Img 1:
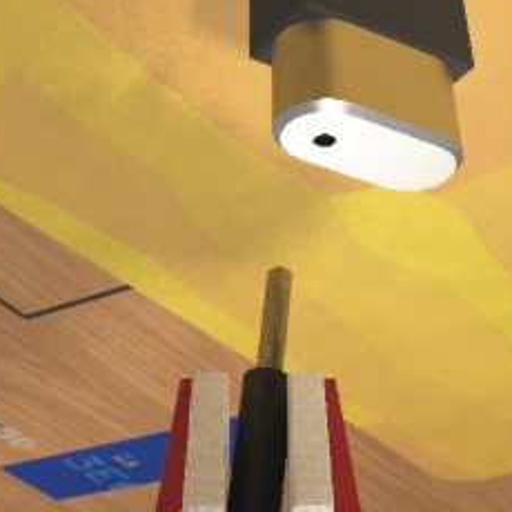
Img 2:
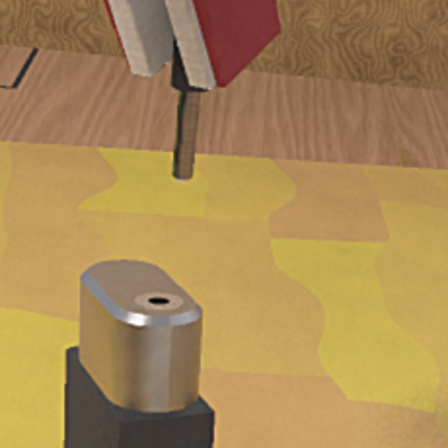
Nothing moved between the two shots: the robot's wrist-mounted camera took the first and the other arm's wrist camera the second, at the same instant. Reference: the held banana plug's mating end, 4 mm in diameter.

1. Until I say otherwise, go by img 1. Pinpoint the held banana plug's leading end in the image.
[280, 271]
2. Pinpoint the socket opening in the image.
[324, 140]
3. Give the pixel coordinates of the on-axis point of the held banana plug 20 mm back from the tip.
[266, 392]
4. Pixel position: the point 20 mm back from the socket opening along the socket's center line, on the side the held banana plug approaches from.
[329, 242]
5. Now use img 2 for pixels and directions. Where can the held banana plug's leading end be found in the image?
[182, 178]
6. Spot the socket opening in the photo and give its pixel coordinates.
[158, 301]
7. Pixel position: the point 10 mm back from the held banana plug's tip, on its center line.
[186, 127]
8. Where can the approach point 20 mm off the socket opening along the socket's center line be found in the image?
[162, 204]
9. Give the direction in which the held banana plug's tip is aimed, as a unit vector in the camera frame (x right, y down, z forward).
[-0.09, 0.89, 0.46]
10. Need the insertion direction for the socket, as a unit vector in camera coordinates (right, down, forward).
[-0.05, 0.94, 0.34]
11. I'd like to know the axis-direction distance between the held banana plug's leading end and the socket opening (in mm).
27.8
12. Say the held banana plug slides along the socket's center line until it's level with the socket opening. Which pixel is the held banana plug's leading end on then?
[175, 318]
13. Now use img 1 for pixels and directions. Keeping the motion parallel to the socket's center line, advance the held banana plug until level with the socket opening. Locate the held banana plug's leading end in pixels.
[278, 124]
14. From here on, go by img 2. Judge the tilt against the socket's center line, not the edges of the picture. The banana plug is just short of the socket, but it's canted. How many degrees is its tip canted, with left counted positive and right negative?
+2°
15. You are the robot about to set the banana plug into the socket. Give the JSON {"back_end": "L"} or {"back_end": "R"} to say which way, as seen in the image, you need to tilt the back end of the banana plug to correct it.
{"back_end": "L"}
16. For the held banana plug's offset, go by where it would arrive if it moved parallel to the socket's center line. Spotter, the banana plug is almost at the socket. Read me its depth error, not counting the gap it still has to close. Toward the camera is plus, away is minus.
+9.1 mm
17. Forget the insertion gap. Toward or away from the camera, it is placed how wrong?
Too much toward the camera
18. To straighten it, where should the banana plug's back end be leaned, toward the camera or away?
It should be leaned away from the camera.
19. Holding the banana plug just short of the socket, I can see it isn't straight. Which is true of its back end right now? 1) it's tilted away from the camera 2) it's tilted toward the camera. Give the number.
2
